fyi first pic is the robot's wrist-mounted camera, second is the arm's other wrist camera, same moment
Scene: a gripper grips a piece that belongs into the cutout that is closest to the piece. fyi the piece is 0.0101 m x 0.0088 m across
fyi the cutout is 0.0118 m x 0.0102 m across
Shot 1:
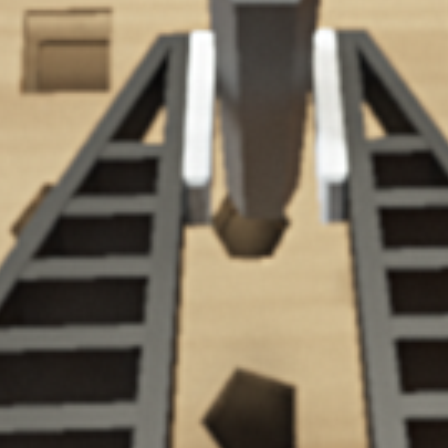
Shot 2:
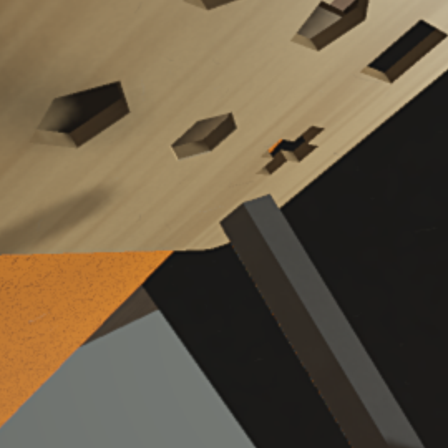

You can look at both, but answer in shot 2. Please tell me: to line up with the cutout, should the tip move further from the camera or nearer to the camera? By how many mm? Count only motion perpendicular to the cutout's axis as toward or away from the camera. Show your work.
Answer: Tip at [246, 213], cutout at [204, 137]
Gap along the axis ≈ 12.9 mm
Pushed straight in, it lands at [205, 145]
Its miss has a component of 7.6 px further from the camera
Scale that way ≈ 2.7 px/mm
Offset = 7.6 / 2.7 = 2.8 mm
Answer: nearer, 2.8 mm
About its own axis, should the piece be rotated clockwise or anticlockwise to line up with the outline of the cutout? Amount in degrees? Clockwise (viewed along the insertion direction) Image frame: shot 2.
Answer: 0°
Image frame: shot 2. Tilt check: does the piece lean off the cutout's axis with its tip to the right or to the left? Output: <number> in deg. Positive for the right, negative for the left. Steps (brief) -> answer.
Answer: Tip at [246, 213]
30 mm back along its center line: [346, 380]
If it were straight, that would be at [348, 379]
The difference has a component of 1.6 px to the left
At about 6.79 px/mm, that's 1.6 / 6.79 = 0.2 mm
Its rear end leans asin(0.2 / 30) = 0° that way
Answer: 0
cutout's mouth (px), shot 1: [251, 223]
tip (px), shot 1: [262, 186]
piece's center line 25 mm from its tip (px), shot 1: [263, 137]
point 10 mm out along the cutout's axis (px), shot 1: [250, 208]
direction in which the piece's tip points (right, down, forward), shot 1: [-0.04, 0.40, 0.91]
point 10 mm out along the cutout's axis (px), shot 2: [237, 190]
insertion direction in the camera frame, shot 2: [-0.53, -0.83, 0.17]
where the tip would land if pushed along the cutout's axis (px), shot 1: [263, 207]
